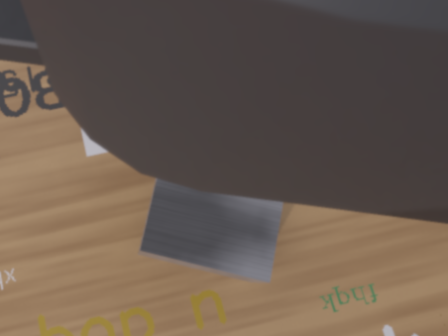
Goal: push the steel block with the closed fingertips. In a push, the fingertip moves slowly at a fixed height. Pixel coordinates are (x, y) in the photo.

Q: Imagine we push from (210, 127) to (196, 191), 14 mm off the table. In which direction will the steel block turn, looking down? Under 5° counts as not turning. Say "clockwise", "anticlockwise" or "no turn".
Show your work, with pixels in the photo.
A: In the photo, it goes mostly down.
The center of mass is at (208, 224).
The push's line passes left of the center of mass.
Pushing down, left of the center of mass, turns it counterclockwise.
Answer: anticlockwise
